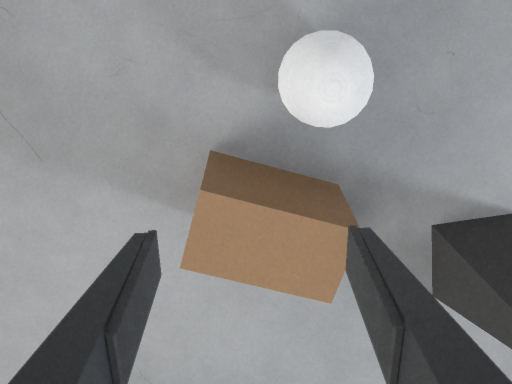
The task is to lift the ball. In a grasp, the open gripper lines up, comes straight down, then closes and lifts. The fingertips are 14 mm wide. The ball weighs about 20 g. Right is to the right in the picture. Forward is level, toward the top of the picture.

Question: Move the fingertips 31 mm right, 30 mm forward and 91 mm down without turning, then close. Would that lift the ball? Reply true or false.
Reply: true

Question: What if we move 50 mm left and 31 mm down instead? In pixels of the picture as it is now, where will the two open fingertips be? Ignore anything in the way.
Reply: (19, 206) and (172, 202)

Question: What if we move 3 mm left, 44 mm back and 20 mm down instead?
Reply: (170, 337) and (315, 334)

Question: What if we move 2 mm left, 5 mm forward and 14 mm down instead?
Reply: (160, 213) and (331, 209)
